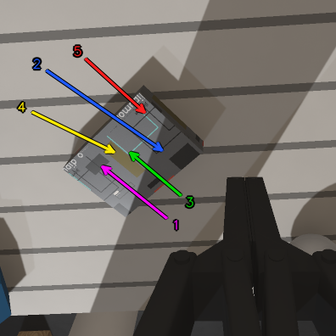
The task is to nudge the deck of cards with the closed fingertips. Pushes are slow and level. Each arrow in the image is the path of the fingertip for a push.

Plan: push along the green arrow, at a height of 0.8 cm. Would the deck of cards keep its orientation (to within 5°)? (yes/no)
yes
